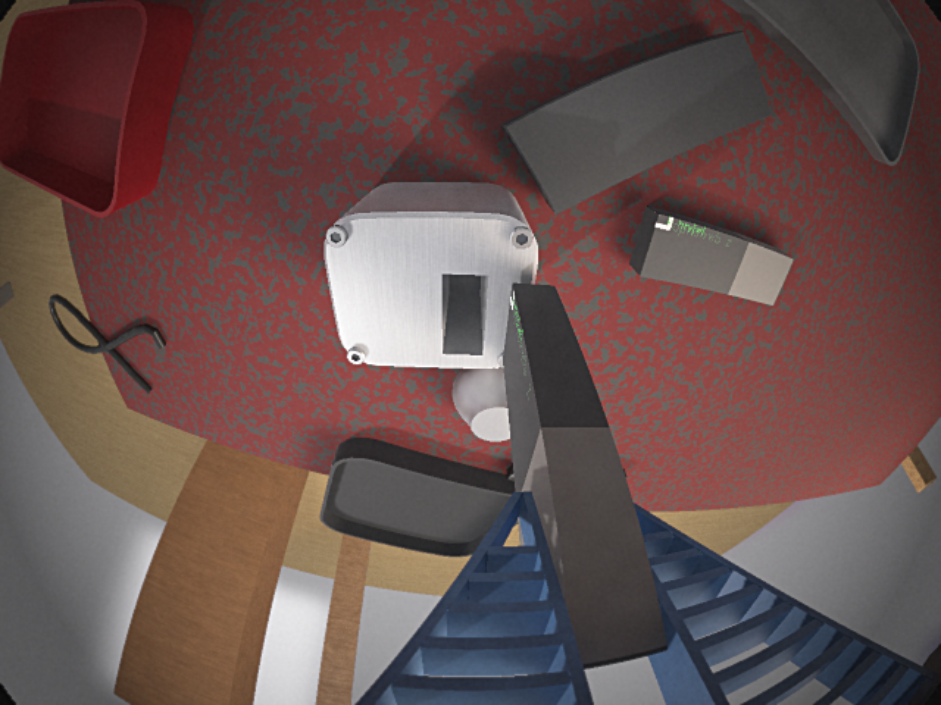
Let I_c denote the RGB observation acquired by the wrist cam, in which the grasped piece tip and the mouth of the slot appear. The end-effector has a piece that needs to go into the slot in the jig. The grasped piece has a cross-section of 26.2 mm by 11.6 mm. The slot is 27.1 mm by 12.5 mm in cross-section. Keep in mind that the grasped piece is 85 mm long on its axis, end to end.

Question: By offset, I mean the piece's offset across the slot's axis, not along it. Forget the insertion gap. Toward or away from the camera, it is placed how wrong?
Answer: Too far away from the camera

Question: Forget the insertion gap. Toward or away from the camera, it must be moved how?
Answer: Toward the camera

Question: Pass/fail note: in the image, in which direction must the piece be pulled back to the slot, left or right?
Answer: Left

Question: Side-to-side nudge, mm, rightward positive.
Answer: -17.8 mm
